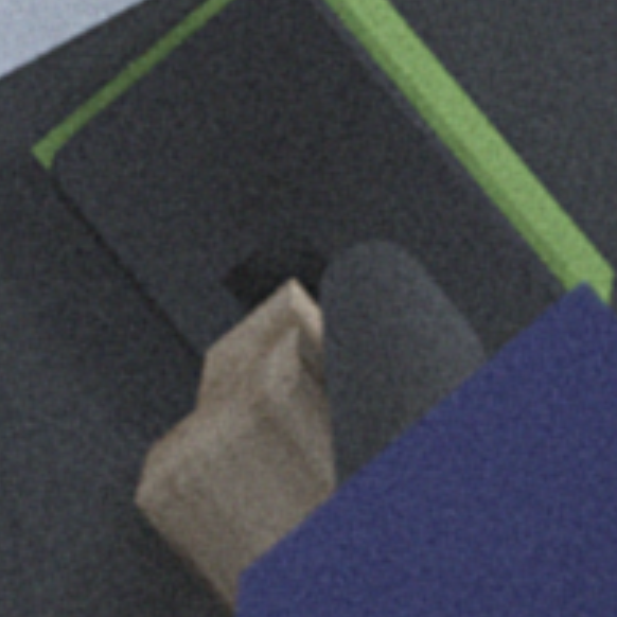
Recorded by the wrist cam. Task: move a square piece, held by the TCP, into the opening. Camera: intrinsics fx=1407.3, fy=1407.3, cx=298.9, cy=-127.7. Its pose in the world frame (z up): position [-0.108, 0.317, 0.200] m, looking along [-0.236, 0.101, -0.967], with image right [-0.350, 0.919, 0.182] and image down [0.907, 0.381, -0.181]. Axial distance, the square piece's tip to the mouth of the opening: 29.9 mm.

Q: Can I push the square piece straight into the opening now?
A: Yes. It's lined up and straight, so slide it straight in.

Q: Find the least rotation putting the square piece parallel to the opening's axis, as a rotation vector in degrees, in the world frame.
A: [0, 0, 0]

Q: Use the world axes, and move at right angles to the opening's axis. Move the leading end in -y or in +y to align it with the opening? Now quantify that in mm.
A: 0 mm

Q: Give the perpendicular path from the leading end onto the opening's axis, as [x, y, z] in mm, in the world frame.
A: [0.0, 0.0, 0.0]
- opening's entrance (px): [286, 285]
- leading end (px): [285, 358]
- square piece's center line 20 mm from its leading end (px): [285, 426]
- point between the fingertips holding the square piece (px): [290, 418]
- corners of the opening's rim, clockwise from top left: [219, 280], [292, 218], [352, 291], [280, 353]
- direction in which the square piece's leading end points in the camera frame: [-0.01, 0.04, 1.00]
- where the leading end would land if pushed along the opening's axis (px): [286, 286]
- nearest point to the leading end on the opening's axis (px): [286, 358]
